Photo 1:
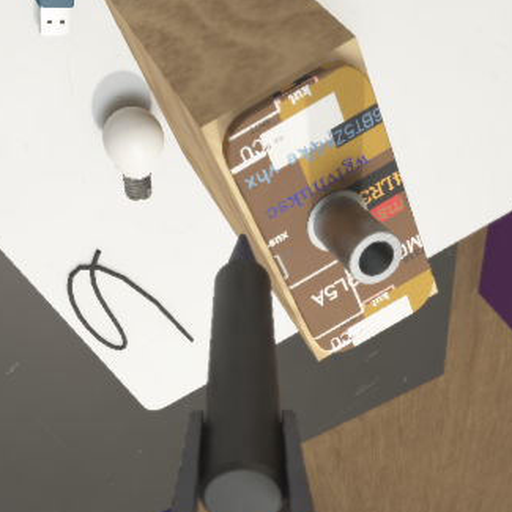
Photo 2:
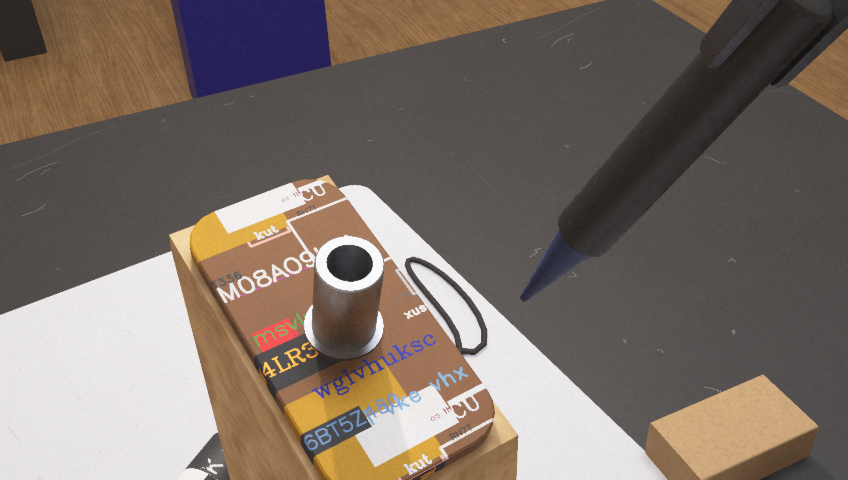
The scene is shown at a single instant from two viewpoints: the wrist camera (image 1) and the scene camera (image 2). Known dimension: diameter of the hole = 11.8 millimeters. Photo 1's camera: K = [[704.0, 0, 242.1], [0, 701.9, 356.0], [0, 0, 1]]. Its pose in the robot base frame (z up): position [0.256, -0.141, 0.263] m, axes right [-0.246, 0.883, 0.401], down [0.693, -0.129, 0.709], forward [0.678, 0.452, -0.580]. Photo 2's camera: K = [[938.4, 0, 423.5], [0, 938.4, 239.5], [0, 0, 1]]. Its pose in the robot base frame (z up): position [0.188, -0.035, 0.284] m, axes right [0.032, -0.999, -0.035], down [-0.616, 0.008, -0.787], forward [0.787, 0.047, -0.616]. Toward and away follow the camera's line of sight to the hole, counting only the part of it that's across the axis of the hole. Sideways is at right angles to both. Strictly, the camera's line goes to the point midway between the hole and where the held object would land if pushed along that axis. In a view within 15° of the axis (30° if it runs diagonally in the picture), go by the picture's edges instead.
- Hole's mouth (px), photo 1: [376, 258]
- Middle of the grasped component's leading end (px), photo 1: [242, 237]
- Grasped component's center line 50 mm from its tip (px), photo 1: [242, 330]
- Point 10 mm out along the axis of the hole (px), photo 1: [391, 273]
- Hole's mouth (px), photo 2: [349, 262]
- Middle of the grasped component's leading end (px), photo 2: [523, 298]
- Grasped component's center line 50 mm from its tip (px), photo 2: [637, 173]
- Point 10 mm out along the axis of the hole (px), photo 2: [352, 238]
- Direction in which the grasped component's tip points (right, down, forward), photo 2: [-0.41, 0.58, 0.71]
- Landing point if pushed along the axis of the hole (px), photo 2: [523, 299]
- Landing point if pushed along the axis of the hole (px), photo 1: [242, 236]

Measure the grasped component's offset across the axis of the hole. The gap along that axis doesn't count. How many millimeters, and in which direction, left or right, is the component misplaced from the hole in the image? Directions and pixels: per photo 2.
44.7 mm, right

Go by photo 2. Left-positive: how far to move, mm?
44.7 mm

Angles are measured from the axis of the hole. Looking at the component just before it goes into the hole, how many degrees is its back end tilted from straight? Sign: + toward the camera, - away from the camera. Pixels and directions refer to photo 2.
-4°

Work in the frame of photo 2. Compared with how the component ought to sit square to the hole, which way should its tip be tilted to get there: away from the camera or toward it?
Away from the camera

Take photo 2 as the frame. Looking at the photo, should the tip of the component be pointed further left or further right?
It should be pointed further right.

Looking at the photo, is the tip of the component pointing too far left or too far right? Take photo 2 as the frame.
It's pointing too far left.

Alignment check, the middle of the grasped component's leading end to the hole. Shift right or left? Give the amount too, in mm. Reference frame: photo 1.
Right, 24.4 mm

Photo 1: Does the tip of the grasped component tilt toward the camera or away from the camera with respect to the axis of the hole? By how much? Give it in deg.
Away, 13°
